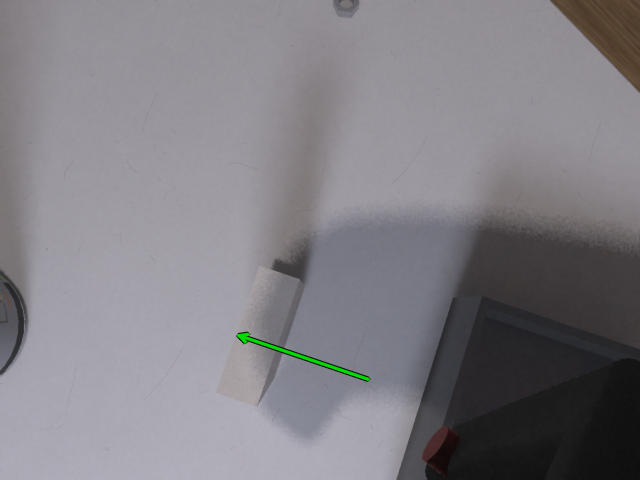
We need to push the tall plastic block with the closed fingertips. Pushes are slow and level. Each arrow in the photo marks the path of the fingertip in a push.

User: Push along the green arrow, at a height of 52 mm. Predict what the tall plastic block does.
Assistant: It starts to tip over.

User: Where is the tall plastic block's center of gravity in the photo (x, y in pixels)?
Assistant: [268, 330]
